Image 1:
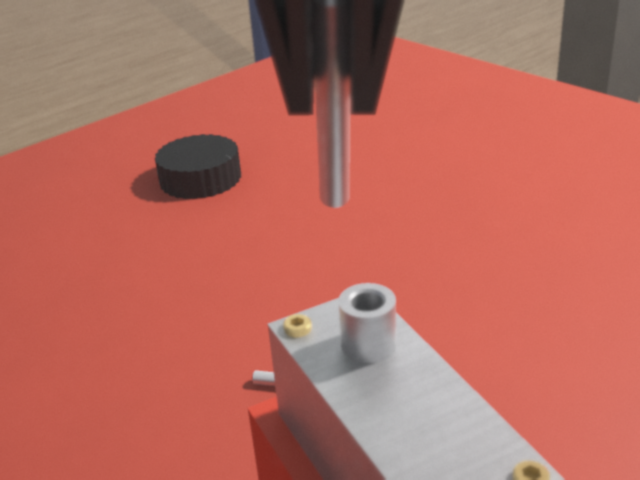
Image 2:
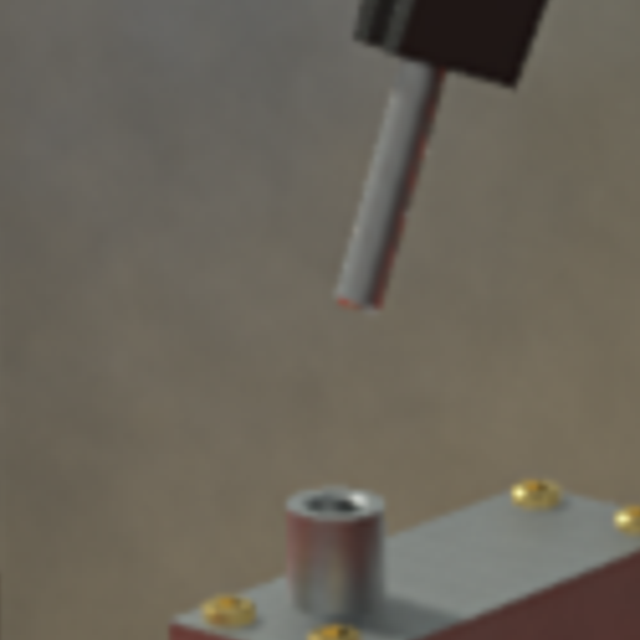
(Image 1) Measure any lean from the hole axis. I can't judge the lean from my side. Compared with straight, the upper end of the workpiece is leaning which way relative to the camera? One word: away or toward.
toward
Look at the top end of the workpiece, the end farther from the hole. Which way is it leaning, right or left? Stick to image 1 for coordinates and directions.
Right
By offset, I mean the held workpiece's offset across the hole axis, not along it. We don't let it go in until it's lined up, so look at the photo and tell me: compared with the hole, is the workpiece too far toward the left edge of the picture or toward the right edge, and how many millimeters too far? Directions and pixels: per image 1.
Toward the left edge, 5.8 mm
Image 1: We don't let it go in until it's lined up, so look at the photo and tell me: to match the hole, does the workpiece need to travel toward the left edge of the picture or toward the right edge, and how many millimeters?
Toward the right edge, 5.8 mm
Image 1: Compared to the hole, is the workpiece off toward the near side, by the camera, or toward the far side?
Toward the near side, 1.2 mm.
